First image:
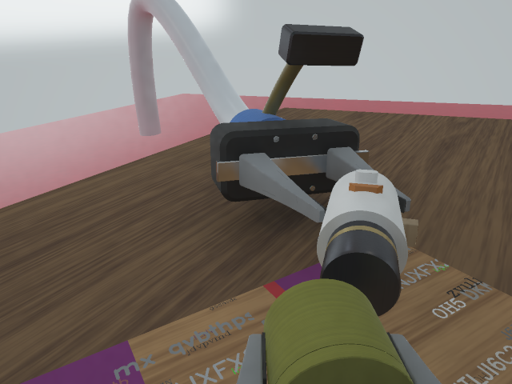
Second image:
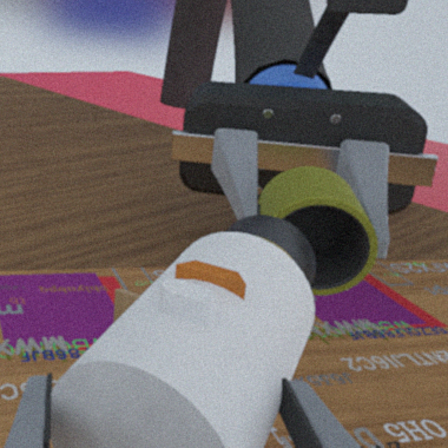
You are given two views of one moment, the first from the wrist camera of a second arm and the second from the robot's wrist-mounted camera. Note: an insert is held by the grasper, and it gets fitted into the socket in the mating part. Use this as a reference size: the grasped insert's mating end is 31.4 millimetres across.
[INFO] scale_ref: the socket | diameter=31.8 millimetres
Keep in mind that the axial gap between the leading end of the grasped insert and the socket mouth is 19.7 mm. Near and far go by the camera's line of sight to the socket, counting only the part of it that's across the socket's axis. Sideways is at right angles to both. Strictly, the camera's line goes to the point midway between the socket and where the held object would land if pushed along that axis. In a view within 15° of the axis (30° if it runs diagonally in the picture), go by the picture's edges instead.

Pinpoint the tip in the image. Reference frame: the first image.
(359, 286)
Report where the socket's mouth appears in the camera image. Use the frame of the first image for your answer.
(319, 327)
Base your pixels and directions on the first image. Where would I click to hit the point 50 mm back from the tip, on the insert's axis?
(361, 234)
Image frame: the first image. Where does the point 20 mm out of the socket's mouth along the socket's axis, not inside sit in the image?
(309, 294)
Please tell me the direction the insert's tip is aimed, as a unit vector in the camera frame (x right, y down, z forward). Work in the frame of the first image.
[-0.27, 0.31, -0.91]
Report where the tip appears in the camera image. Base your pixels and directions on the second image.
(266, 257)
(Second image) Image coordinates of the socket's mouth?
(318, 248)
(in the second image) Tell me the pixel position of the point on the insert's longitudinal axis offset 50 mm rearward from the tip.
(218, 330)
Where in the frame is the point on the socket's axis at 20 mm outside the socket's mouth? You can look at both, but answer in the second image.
(327, 274)
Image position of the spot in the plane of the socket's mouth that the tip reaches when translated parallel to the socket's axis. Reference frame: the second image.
(263, 233)
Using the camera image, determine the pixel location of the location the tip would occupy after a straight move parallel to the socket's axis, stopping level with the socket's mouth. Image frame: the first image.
(375, 318)
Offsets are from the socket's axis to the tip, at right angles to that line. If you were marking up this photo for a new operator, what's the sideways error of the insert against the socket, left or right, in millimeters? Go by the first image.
Right, 19.1 mm
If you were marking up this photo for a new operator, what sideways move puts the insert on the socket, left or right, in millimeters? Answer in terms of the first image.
Left, 19.1 mm
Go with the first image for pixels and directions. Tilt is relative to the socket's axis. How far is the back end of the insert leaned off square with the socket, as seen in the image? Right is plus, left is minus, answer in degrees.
16°
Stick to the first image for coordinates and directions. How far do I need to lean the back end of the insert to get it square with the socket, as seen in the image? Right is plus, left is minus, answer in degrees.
-16°
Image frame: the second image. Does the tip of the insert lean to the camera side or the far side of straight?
It leans to the far side, by 6°.
